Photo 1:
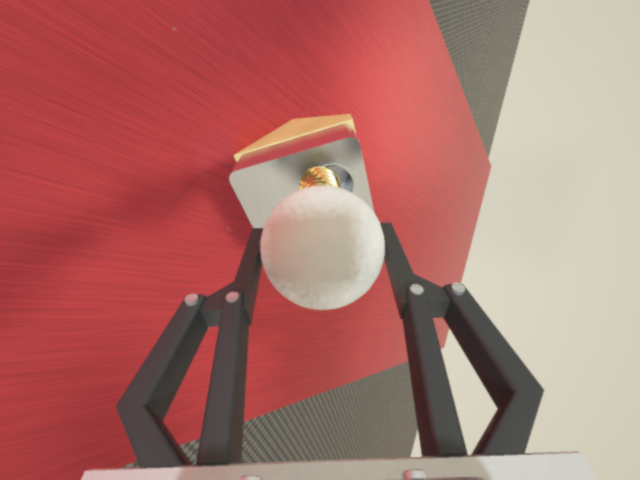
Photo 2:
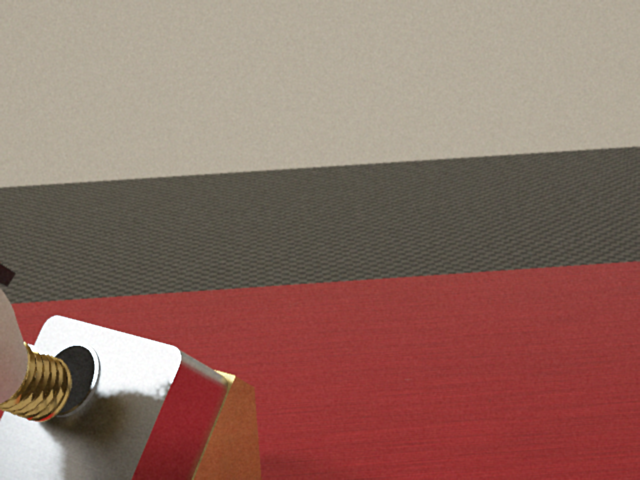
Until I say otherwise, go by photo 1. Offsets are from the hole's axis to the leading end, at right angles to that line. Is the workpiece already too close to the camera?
Yes

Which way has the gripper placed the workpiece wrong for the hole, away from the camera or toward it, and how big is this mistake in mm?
Toward the camera, 3.9 mm.

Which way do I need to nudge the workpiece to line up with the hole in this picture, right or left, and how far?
Right, 7.7 mm

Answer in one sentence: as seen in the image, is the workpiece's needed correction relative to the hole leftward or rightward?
Its needed correction is rightward.

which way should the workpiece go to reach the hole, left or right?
right

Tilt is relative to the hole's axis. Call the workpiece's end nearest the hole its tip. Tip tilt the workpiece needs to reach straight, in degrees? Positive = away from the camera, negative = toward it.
+4°

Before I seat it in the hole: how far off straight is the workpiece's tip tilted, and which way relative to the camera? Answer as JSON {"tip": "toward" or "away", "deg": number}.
{"tip": "toward", "deg": 4}
